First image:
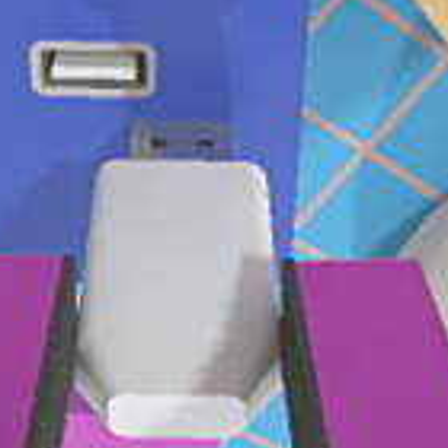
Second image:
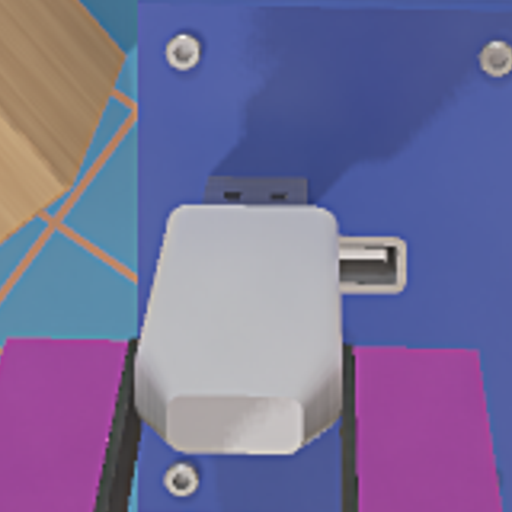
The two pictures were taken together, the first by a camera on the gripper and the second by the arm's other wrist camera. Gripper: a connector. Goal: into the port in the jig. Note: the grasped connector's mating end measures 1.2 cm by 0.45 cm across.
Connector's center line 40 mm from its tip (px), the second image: (239, 378)
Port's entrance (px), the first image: (93, 69)
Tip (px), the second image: (257, 194)
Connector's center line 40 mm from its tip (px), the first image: (177, 361)
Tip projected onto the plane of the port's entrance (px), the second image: (257, 193)
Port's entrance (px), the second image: (344, 263)
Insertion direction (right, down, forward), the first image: [-0.01, -0.40, 0.92]
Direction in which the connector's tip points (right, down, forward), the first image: [0.00, -0.42, 0.91]
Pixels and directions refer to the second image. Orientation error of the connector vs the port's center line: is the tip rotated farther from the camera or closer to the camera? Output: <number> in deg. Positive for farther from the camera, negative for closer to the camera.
1.2
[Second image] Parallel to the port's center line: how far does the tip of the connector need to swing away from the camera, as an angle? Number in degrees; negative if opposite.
-1.2
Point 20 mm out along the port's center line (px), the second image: (347, 355)
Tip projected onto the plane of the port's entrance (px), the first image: (182, 133)
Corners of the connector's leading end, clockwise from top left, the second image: (206, 175), (308, 177), (307, 214), (206, 211)
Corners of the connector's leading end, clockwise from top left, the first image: (132, 117), (233, 119), (232, 151), (132, 149)
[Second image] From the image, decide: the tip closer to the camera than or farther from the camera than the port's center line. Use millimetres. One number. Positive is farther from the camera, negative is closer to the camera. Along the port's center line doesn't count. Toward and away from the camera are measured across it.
-8.3
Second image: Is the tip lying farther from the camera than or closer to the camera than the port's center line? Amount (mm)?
Closer, 8.3 mm
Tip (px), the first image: (182, 134)
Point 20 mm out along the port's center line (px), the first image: (78, 157)
